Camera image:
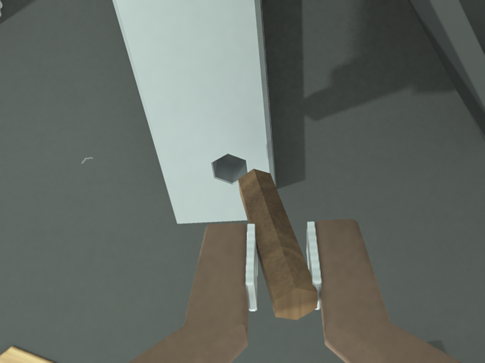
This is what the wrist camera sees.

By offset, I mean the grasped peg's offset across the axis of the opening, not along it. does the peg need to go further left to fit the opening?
yes
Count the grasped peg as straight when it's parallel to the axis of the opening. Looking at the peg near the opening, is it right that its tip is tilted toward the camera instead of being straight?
No
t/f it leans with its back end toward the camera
true
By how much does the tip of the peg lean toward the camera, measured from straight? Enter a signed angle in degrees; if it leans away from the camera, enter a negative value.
-5.4°
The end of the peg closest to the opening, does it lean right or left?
It leans left.
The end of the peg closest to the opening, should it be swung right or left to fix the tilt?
It should be swung right.
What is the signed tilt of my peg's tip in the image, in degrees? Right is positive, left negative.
-12.0°
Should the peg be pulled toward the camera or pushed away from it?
pushed
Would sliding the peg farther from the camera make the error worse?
No
